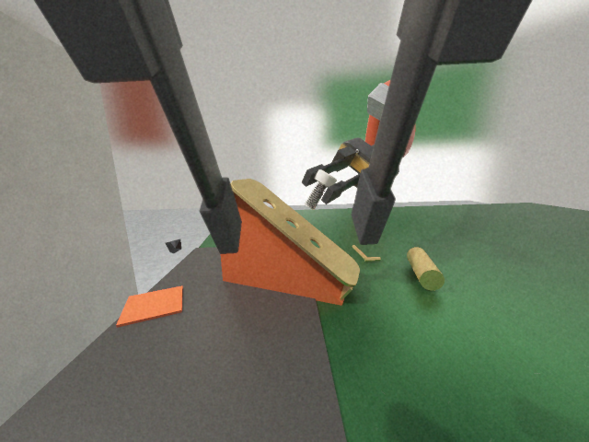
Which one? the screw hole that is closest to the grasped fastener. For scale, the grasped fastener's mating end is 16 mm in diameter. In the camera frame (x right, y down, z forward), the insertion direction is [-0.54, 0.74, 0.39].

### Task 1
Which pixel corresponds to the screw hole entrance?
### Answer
(292, 222)
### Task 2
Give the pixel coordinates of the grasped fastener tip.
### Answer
(309, 206)
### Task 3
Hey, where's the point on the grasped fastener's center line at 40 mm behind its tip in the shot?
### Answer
(326, 178)
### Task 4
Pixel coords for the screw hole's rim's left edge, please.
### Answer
(287, 219)
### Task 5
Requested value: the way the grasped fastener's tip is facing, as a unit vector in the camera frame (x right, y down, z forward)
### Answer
[-0.49, 0.84, 0.22]
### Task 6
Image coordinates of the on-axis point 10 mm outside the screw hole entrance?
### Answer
(296, 217)
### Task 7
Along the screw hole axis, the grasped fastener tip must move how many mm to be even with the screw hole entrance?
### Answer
31.4 mm
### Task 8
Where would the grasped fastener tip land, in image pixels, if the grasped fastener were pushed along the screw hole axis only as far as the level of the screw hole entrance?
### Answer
(295, 225)
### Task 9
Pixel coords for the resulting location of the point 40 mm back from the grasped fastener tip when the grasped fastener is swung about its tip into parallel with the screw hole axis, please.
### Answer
(329, 180)
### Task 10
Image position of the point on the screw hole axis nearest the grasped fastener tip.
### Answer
(306, 204)
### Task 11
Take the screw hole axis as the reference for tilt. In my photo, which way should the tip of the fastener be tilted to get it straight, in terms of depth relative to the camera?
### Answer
Away from the camera
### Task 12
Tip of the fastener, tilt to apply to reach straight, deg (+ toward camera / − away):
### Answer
-10.1°
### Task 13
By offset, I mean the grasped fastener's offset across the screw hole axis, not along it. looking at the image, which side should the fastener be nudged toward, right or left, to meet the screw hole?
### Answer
left
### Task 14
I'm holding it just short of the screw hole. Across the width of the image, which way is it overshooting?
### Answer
To the right.
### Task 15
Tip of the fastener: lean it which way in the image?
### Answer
Left
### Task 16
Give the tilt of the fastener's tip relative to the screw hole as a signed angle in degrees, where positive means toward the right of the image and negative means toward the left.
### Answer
+5.9°
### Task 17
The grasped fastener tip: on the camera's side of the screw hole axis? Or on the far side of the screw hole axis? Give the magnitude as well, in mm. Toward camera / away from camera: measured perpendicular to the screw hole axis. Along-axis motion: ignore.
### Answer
Unclear from this view: probably between 10.0 mm to the camera's side and 4.0 mm to the far side. I'd look again from closer, or from another side.
